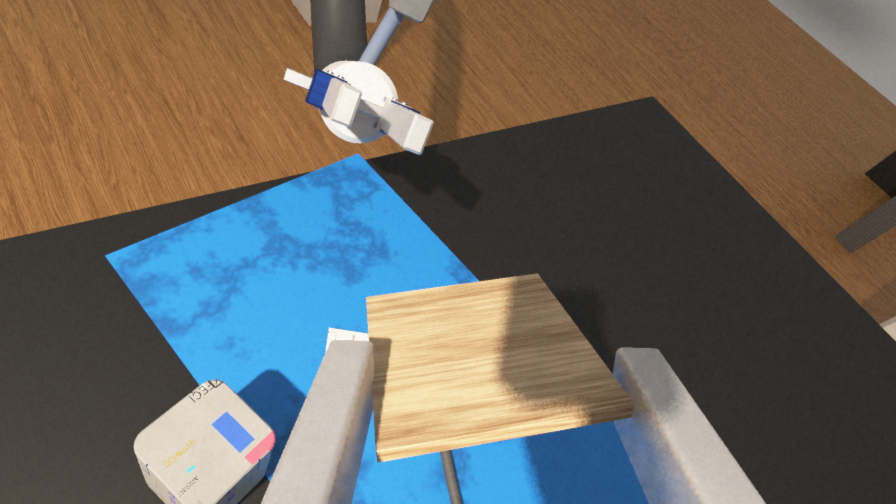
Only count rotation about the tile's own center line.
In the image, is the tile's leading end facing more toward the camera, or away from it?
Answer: Away
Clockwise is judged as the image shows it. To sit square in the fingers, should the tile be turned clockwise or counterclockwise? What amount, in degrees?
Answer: Clockwise, 5°
